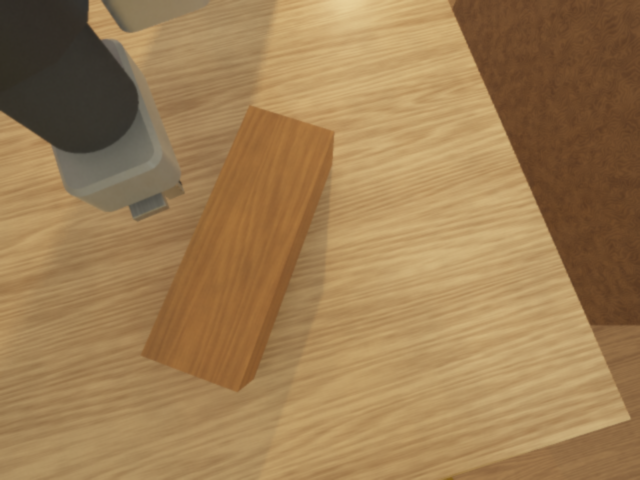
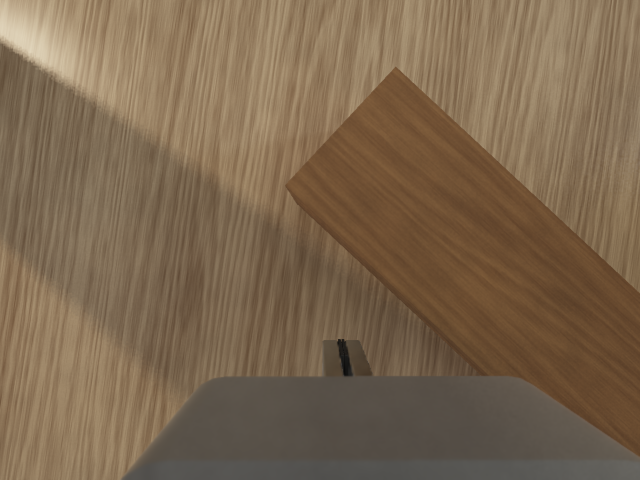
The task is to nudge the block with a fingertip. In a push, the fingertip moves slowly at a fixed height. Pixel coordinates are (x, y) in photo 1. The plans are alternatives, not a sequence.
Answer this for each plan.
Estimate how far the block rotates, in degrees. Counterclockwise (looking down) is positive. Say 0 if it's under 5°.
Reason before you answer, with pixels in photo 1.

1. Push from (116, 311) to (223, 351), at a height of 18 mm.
Center of mass: (251, 244)
Looking along the push, its line passes 77 mm right of the center of mass.
Pushing on the right turns it counterclockwise.
Answer: 22

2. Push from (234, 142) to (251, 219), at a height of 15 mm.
Center of mass: (251, 244)
Looking along the push, its line passes 2 mm left of the center of mass.
The fingertip meets that side 57° from head-on, so it slides along it, and the force ends up left of the center of mass.
That turns it clockwise.
Answer: -17

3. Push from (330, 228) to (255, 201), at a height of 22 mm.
Center of mass: (251, 244)
Looking along the push, its line passes 33 mm right of the center of mass.
Pushing on the right turns it counterclockwise.
Answer: 29

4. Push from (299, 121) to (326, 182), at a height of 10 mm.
Center of mass: (251, 244)
Looking along the push, its line passes 72 mm left of the center of mass.
Pushing on the left turns it clockwise.
Answer: -17

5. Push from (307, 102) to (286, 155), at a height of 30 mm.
Center of mass: (251, 244)
The line of the push goes through the center of mass.
That leaves almost no lever to turn it.
Answer: 0
